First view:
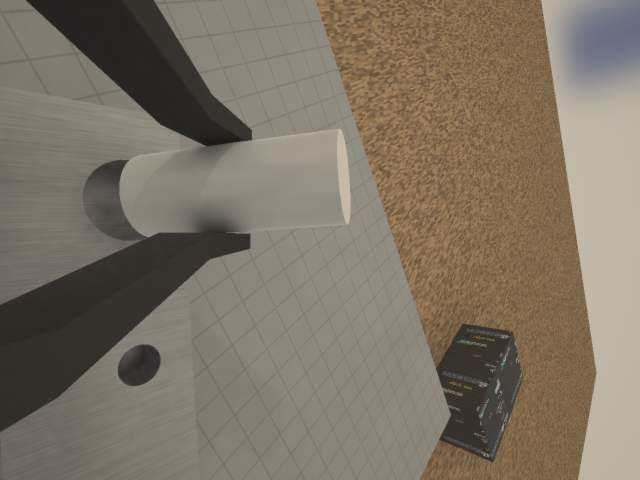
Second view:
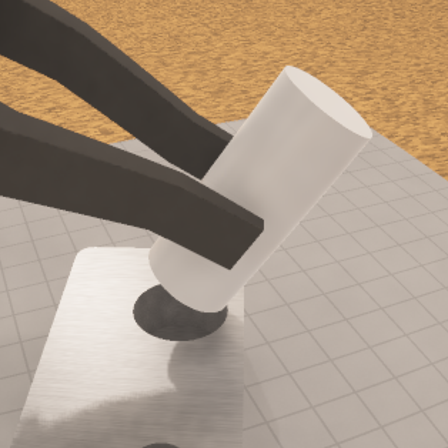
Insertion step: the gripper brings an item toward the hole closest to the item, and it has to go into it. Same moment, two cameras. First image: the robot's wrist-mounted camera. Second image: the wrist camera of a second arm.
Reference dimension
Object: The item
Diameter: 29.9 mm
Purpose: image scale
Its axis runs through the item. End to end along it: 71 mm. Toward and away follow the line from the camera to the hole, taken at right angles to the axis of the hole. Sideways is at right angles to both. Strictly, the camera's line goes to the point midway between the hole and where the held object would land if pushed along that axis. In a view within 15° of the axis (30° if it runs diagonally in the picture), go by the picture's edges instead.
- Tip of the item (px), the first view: (150, 196)
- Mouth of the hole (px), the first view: (130, 200)
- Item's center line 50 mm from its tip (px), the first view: (281, 183)
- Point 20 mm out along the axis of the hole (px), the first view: (147, 194)
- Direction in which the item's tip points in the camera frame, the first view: [-0.97, 0.06, 0.23]
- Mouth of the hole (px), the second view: (180, 309)
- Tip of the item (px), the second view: (189, 275)
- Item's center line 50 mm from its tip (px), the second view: (284, 157)
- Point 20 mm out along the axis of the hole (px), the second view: (179, 259)
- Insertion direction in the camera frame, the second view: [0.10, 0.80, 0.58]
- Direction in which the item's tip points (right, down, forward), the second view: [-0.46, 0.66, 0.60]
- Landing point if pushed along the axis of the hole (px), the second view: (189, 309)
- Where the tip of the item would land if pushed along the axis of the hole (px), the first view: (138, 200)
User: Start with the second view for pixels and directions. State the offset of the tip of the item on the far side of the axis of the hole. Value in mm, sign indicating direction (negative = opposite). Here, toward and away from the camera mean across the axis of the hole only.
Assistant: -0.3
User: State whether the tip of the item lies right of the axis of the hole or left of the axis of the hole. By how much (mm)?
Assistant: Right, 3.0 mm
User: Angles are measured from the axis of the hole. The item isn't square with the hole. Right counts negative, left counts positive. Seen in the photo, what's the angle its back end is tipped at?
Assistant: -34°
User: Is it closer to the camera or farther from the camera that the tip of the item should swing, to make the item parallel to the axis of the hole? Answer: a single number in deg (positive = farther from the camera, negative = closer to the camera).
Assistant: -3
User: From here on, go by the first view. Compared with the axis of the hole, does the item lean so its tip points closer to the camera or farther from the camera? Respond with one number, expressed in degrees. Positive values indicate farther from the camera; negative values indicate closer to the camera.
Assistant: -32
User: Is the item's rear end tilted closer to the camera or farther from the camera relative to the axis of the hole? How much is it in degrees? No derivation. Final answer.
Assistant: Farther, 32°
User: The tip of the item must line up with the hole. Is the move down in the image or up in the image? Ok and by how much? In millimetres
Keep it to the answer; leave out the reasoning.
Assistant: Up, 1.1 mm
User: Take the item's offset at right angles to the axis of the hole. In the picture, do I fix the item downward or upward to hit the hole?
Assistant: Fix it upward in the picture.
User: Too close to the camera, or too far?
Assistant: Too far.
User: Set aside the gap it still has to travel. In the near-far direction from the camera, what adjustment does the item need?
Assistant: Move it nearer the camera.
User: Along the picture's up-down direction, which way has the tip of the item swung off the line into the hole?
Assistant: Upward
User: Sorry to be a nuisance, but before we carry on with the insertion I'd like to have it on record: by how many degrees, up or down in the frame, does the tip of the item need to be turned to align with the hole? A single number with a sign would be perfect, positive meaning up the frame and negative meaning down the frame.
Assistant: -11°
